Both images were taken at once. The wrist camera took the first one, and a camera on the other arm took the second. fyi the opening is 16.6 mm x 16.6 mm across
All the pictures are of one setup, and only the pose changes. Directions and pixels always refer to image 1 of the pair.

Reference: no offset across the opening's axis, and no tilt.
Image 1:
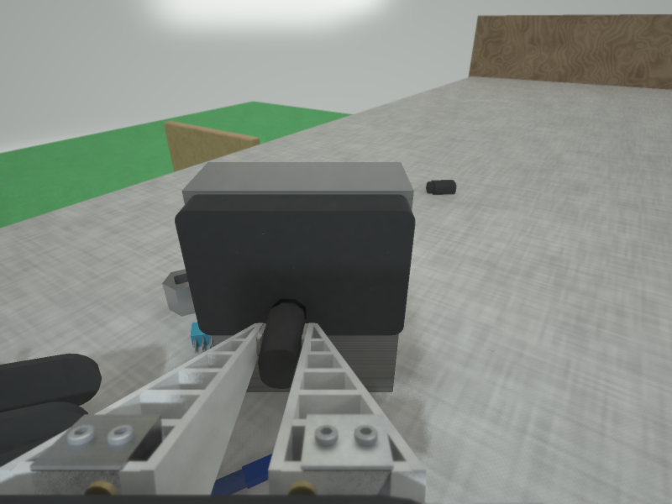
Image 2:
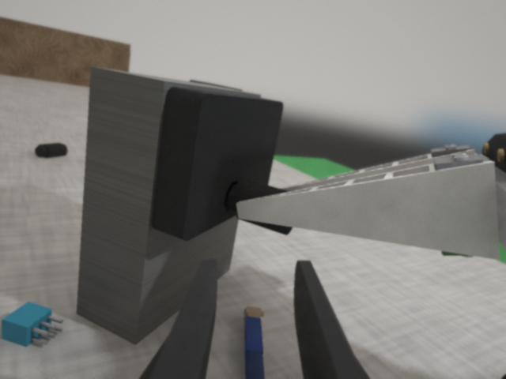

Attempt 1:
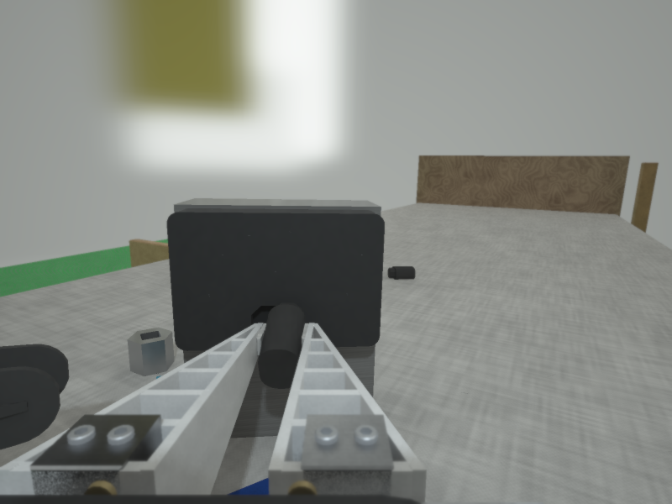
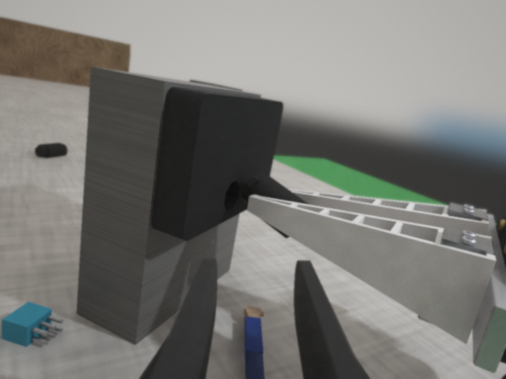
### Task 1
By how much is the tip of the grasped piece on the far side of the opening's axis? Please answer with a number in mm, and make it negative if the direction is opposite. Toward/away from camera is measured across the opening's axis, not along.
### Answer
-6.8

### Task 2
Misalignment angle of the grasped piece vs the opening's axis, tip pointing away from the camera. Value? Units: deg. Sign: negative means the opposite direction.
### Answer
-19

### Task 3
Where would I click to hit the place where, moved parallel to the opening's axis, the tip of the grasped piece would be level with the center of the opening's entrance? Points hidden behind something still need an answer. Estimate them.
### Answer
(288, 310)

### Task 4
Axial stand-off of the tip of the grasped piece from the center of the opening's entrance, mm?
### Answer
4.9 mm
